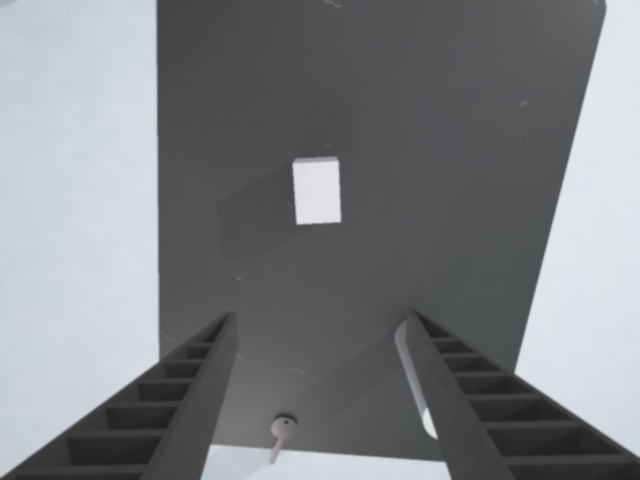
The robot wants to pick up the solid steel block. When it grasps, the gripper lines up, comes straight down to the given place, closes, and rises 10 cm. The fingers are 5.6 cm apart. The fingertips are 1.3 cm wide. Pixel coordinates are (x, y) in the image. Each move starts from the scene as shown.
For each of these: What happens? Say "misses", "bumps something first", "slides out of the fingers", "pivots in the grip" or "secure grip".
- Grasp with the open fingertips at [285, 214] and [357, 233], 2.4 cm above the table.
slides out of the fingers
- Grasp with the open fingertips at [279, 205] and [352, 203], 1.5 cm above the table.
secure grip
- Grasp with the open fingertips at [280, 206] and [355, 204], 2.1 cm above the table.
secure grip
